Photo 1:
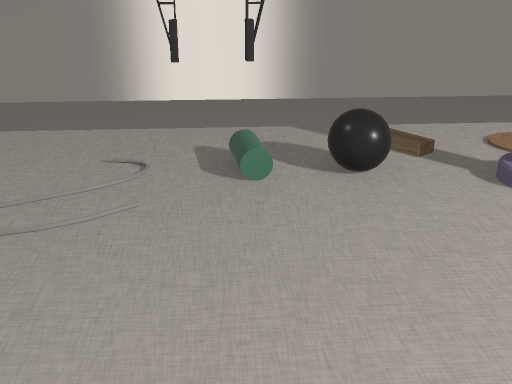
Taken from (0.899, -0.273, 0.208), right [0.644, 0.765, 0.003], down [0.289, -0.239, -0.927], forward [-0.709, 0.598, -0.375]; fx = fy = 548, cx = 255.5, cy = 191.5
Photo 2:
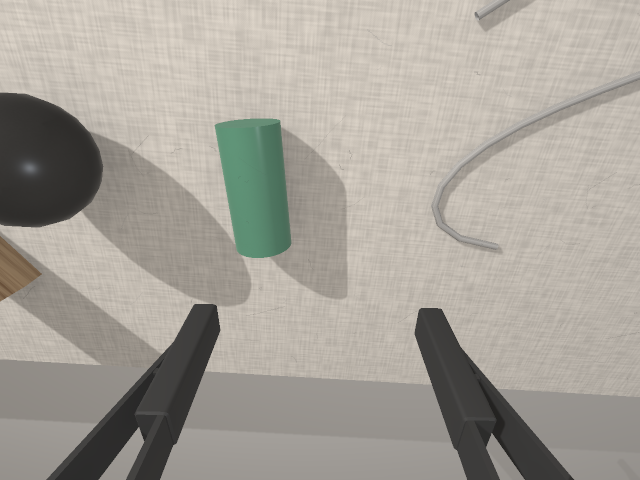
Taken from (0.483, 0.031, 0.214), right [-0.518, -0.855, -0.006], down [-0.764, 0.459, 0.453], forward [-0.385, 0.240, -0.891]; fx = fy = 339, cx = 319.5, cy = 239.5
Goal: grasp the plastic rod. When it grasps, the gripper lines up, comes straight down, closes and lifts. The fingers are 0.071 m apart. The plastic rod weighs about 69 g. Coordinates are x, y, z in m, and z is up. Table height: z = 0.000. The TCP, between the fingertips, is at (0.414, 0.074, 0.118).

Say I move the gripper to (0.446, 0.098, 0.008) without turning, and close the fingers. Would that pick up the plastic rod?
Yes.

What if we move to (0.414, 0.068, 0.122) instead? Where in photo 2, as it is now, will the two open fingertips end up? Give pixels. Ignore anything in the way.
(229, 318) and (434, 321)

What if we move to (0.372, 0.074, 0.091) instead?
(290, 340) and (438, 343)

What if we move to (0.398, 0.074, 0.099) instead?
(256, 314) and (421, 317)

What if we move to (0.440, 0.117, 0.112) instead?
(91, 305) and (279, 309)

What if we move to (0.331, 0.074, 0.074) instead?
(332, 365) and (456, 367)

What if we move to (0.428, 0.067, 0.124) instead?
(204, 291) and (421, 295)

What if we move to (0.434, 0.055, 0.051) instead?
(260, 187) and (401, 190)
